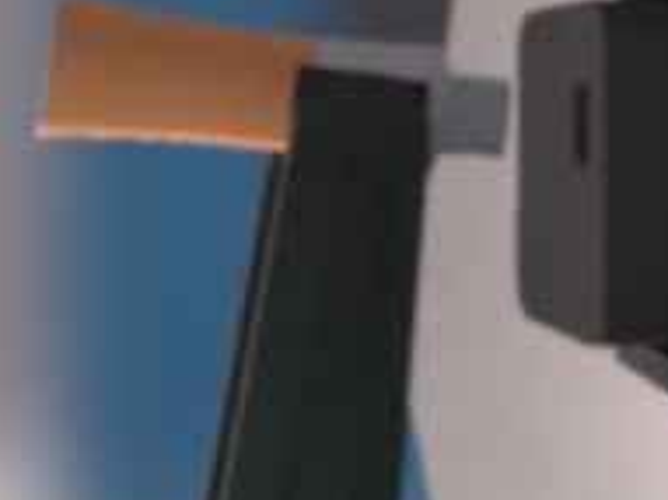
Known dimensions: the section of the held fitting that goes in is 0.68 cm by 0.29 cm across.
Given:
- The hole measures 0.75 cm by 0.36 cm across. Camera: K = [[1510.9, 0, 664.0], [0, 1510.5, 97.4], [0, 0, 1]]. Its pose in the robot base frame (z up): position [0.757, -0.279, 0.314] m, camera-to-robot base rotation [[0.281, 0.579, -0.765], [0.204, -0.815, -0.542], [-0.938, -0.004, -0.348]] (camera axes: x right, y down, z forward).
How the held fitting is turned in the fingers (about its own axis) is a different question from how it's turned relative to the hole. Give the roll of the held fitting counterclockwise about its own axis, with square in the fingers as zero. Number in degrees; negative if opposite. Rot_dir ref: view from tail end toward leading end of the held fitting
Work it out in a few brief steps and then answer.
Across its leading end, its midline runs from (499,159) to (508,80)
Square in the fingers, that would run from (499,159) to (508,80)
So it's rolled about 0°
Final answer: 0
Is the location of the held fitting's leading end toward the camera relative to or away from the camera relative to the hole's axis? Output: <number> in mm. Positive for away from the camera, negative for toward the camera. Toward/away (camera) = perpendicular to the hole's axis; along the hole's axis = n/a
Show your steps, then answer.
Leading end at (504,120), hole at (581,121)
Gap along the axis ≈ 5.8 mm
Pushed straight in, it lands at (569,120)
Its miss has a component of 11.8 px away from the camera
Scale that way ≈ 3.7 px/mm
Offset = 11.8 / 3.7 = 3.2 mm
Final answer: 3.2
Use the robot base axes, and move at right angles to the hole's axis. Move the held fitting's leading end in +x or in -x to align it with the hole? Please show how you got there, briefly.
Move down in the image ≈ 0.1 mm, along [0.59, -0.81, 0.00]
Move away from the camera ≈ -3.2 mm, along [-0.81, -0.59, 0.02]
x: 0.1 × 0.59 + -3.2 × -0.81 = 2.7 mm
Final answer: +x
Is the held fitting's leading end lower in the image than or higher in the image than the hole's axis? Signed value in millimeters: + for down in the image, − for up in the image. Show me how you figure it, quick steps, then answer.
Leading end at (504,120), hole at (581,121)
Gap along the axis ≈ 5.8 mm
Pushed straight in, it lands at (569,120)
Its miss has a component of 0.9 px up in the image
Scale that way ≈ 11.78 px/mm
Offset = 0.9 / 11.78 = 0.1 mm
Final answer: -0.1
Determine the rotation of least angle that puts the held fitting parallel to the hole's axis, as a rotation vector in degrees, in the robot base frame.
[6, 3, 0]
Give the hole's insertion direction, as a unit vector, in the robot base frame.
[-0.02, -0.01, -1.00]
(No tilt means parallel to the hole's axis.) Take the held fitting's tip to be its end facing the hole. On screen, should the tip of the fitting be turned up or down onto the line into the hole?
up
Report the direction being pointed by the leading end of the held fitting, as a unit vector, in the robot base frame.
[0.04, -0.12, -0.99]
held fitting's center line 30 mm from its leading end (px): (130,73)
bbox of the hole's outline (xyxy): [574, 76, 588, 165]
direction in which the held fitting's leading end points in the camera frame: [0.92, 0.12, 0.38]
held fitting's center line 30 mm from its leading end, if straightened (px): (127,119)
